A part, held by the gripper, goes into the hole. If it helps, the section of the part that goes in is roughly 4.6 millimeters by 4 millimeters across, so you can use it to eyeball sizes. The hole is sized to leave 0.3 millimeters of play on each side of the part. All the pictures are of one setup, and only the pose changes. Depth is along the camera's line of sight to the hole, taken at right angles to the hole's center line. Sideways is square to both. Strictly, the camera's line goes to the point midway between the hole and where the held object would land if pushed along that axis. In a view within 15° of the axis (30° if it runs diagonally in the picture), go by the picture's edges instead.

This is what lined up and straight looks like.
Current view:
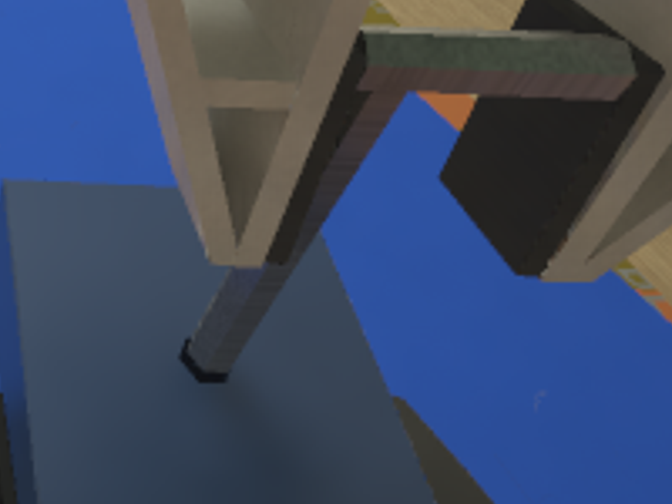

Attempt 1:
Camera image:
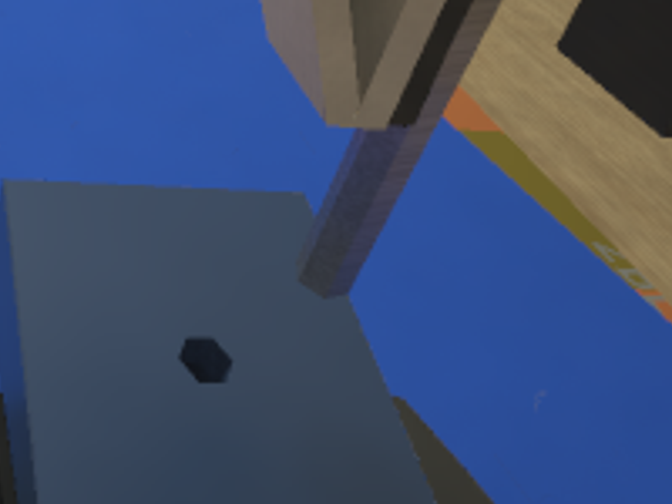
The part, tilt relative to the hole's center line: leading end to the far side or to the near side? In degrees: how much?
2 deg to the near side
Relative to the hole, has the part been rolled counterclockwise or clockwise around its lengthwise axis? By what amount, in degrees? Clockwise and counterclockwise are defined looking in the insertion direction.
14 deg counterclockwise
